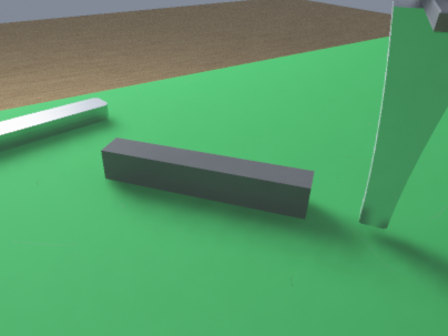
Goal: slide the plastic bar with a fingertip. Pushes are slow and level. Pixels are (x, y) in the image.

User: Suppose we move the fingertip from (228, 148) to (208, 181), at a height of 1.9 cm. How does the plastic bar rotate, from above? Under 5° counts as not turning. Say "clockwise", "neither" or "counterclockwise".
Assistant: clockwise
